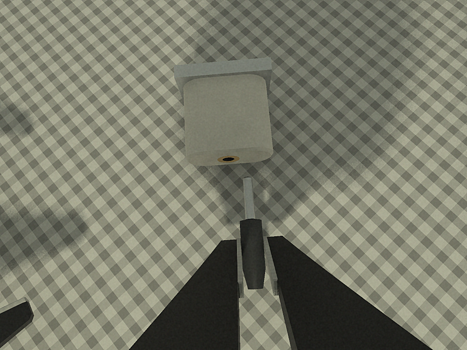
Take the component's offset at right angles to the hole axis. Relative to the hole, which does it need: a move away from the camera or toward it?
toward
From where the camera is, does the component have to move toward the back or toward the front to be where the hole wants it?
front
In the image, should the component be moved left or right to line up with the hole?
Left
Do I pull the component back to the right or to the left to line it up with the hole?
left
